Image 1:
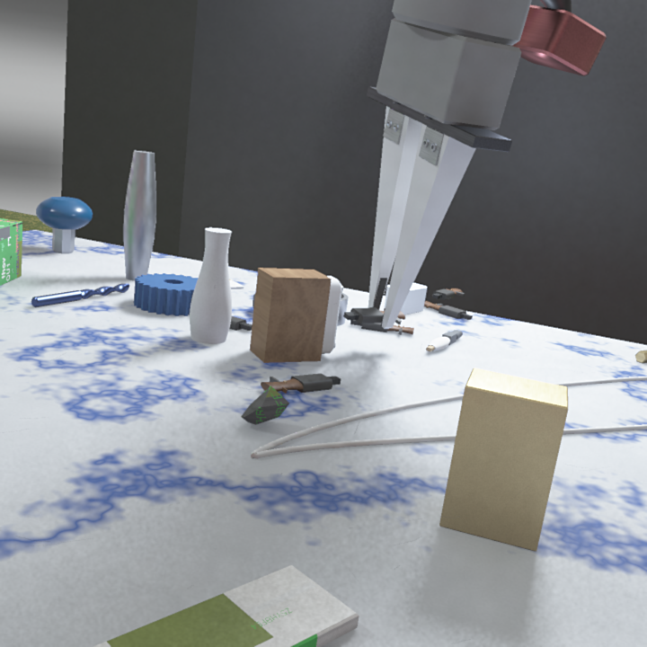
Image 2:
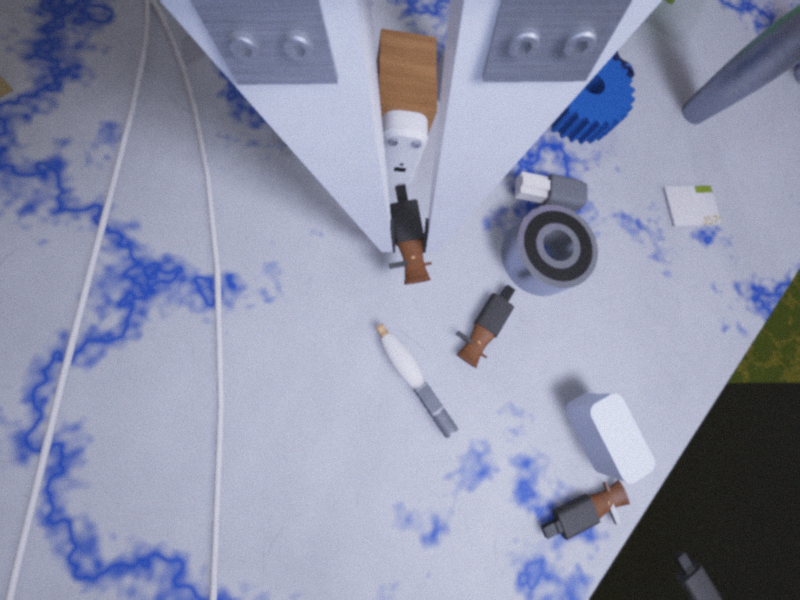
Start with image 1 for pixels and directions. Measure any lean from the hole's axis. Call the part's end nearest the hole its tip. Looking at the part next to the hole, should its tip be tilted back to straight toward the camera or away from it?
Its tip should be tilted back away from the camera.
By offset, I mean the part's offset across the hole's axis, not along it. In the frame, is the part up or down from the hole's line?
It's up from the line in the frame.
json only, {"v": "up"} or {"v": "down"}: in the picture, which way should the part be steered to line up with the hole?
{"v": "down"}
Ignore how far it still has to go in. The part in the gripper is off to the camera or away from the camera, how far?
To the camera, 1 mm.
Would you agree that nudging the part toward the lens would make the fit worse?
Yes
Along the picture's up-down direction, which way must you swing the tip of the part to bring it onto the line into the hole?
Upward
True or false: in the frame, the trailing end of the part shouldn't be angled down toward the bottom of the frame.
False
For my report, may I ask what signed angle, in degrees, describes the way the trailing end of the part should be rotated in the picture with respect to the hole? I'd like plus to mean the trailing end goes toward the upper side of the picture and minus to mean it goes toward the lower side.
-2°
